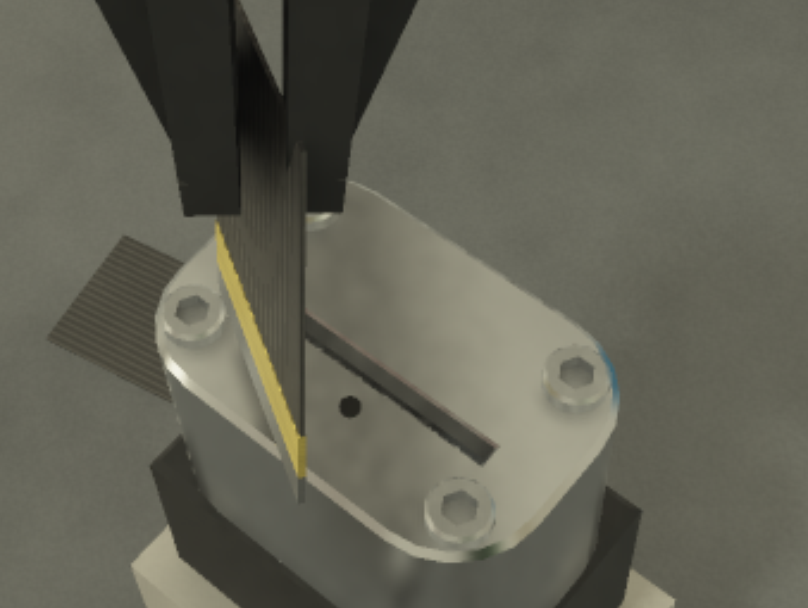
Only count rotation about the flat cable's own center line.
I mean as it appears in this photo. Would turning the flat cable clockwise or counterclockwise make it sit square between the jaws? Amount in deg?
clockwise, 16°
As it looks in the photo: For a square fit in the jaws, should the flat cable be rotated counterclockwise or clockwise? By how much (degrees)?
clockwise, 16°
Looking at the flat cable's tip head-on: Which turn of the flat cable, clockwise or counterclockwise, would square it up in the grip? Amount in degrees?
counterclockwise, 16°
